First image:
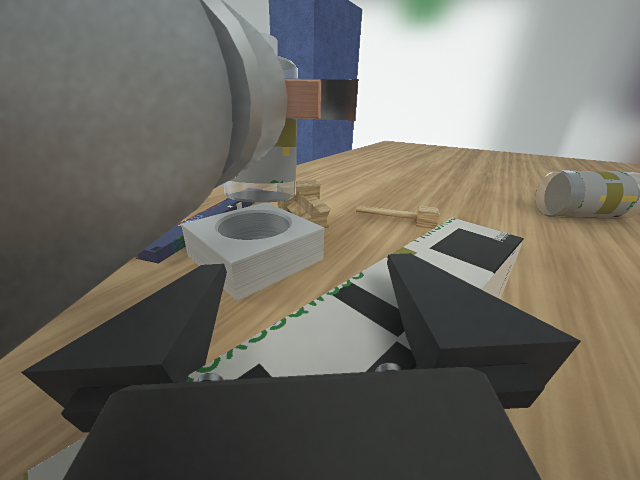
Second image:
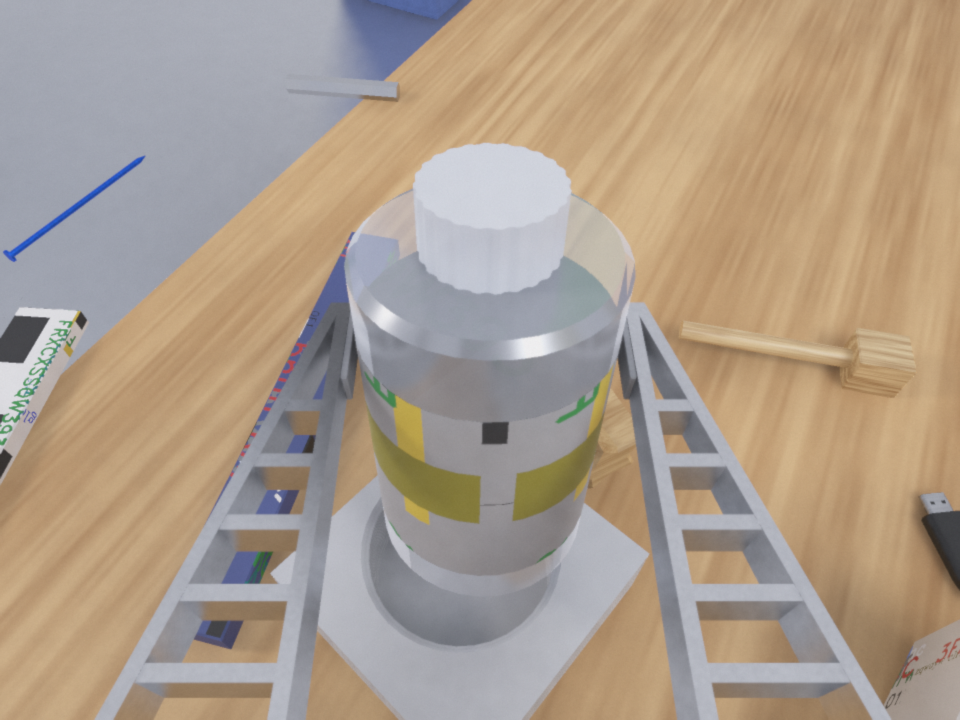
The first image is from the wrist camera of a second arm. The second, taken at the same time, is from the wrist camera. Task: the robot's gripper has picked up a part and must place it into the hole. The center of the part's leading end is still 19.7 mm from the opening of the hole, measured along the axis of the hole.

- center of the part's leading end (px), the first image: [260, 195]
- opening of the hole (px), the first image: [254, 223]
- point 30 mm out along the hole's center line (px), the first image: [250, 181]
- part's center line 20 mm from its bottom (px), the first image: [260, 166]
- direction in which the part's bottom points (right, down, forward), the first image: [-0.04, 0.94, 0.33]
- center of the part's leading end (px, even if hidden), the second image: [482, 506]
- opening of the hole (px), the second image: [461, 546]
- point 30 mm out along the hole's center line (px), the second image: [458, 499]
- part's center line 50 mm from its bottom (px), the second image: [486, 371]
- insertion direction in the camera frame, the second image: [0.00, 0.60, 0.80]
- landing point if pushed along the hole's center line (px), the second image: [481, 536]
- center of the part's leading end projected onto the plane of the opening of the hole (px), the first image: [262, 221]
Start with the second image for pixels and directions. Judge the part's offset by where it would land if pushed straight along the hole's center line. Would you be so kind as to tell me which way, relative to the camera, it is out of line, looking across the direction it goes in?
Away from the camera
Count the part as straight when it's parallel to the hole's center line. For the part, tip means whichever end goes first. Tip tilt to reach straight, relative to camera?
7° away from the camera.
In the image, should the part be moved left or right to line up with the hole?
Left
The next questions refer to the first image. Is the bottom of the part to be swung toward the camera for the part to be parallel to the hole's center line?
no
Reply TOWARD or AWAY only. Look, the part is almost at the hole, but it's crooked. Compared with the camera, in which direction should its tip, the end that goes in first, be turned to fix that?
AWAY
